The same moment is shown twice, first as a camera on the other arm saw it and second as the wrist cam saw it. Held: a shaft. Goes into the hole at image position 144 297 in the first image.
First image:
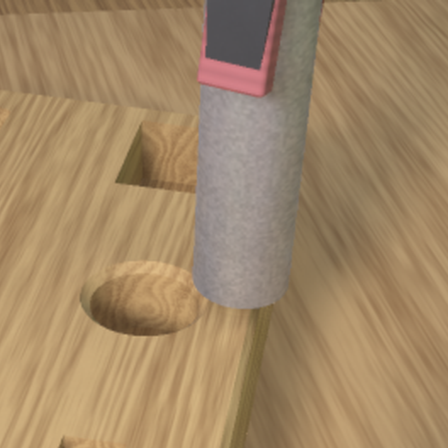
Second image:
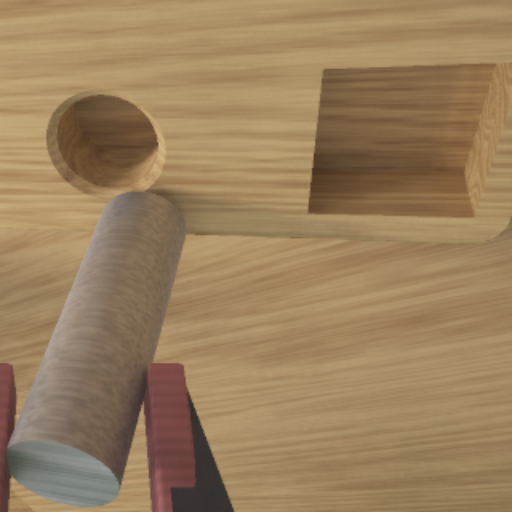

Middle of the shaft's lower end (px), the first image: (240, 279)
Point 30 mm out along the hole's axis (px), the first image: (144, 171)
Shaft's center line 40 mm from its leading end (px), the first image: (254, 108)
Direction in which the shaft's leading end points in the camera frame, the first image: [-0.09, 0.69, 0.72]
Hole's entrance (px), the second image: (104, 148)
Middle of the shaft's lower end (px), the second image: (142, 227)
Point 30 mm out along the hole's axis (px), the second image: (69, 230)
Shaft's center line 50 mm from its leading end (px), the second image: (89, 388)
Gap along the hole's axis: 2.7 mm
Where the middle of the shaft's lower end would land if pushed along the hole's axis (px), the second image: (144, 221)
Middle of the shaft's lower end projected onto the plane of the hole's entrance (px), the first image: (240, 289)
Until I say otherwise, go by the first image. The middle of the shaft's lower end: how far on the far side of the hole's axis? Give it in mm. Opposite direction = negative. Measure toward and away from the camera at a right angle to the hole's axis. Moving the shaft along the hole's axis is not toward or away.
4.4
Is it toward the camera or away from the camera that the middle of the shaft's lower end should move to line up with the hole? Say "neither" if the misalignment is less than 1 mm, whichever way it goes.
Toward
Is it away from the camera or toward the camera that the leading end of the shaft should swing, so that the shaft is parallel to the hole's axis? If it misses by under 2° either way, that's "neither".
neither
